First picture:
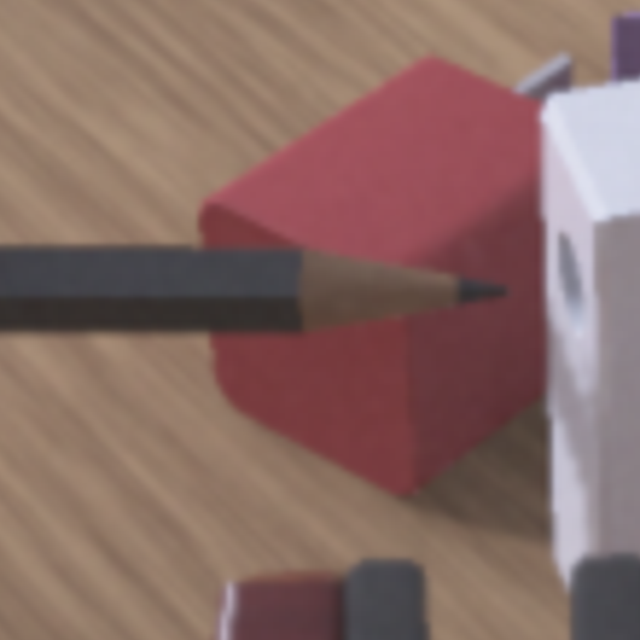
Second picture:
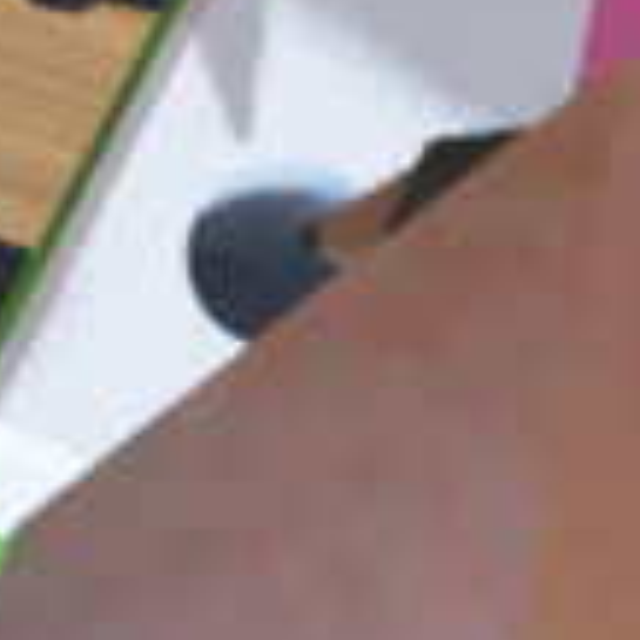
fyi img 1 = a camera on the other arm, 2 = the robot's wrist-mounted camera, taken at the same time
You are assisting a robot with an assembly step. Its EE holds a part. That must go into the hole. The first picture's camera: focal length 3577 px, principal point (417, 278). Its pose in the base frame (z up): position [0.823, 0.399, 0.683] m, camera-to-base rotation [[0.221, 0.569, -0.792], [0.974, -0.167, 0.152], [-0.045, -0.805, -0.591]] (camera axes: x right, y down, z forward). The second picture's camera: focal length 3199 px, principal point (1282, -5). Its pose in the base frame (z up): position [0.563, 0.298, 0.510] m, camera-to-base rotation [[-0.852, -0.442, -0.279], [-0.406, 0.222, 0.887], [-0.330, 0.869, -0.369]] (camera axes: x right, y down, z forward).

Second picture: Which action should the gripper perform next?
Swing the part's back end 16 degrees left and 6 degrees up in the image, pivoting on its leading end. Then push it straight in.
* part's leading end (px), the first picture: (507, 291)
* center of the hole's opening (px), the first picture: (571, 282)
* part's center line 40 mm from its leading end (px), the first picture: (94, 289)
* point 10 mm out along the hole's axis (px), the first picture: (469, 299)
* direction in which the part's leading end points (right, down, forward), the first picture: [1.00, 0.00, -0.08]
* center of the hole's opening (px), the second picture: (287, 255)
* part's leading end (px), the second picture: (306, 239)
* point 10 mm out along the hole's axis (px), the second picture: (314, 224)
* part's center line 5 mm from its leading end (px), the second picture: (348, 236)
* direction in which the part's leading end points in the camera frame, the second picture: [-0.63, 0.09, 0.77]
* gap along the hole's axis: 6.3 mm
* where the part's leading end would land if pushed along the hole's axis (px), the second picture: (289, 258)
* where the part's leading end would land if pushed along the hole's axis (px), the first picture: (570, 280)
